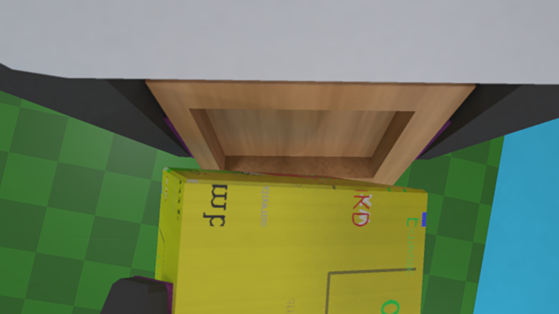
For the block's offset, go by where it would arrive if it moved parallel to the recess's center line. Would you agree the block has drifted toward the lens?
Yes

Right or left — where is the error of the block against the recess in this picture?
Left

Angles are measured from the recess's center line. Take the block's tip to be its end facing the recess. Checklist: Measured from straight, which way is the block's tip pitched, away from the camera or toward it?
The tip is pitched 20° toward the camera.

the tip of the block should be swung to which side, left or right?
left

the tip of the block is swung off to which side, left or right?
right

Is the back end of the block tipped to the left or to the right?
left
